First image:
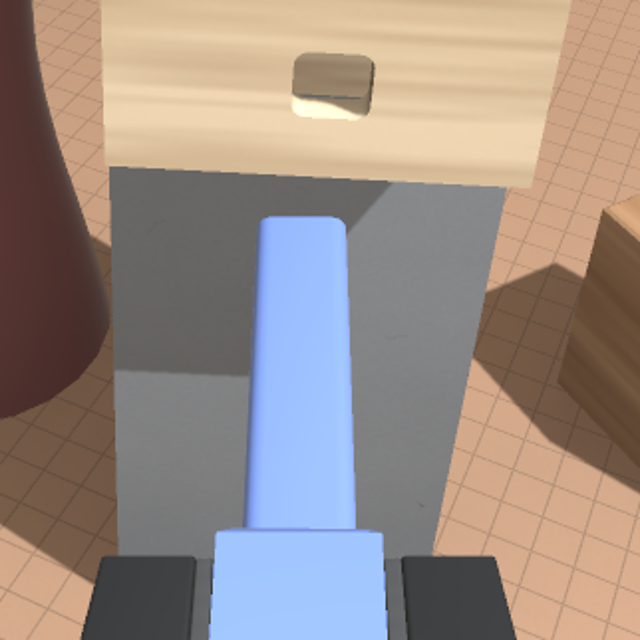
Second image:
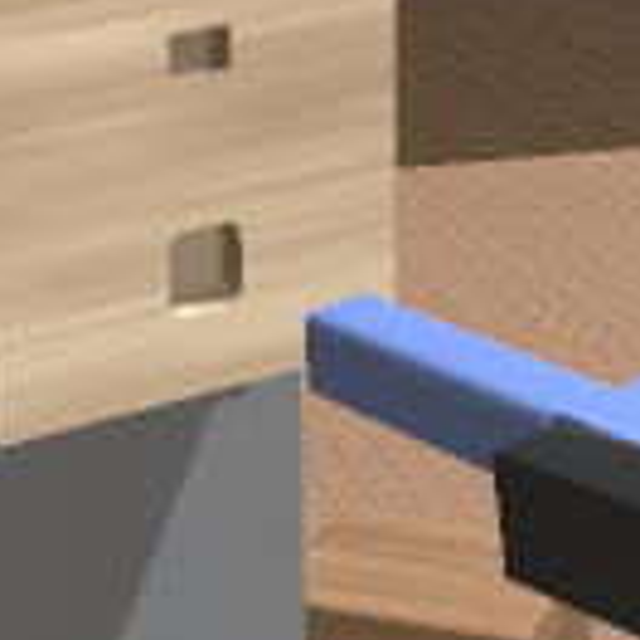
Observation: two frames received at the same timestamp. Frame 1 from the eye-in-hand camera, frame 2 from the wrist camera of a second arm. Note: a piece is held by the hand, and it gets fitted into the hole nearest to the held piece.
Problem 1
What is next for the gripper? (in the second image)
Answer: Roll the piece 4° clockwise, as seen from its back end. Move the piece 1.5 mm up in the image and 2.9 mm farther from the camera. Then push it straight in.

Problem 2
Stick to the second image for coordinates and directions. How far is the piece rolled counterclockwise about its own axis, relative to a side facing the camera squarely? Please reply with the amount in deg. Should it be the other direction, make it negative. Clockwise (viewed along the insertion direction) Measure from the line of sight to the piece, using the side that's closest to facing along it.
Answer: 34
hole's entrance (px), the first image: (332, 86)
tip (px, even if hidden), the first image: (301, 246)
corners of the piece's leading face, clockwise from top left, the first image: (262, 217), (340, 217), (338, 273), (263, 273)
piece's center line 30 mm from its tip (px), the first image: (299, 528)
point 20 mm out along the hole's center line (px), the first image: (335, 210)
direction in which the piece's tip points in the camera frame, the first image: [0.01, -0.58, 0.81]
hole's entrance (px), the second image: (205, 269)
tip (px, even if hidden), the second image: (338, 342)
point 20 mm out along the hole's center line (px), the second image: (331, 321)
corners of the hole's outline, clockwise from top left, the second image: (167, 235), (240, 218), (242, 302), (170, 320)
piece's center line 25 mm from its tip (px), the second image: (530, 423)
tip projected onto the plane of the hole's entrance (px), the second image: (178, 274)
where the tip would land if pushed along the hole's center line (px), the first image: (302, 83)
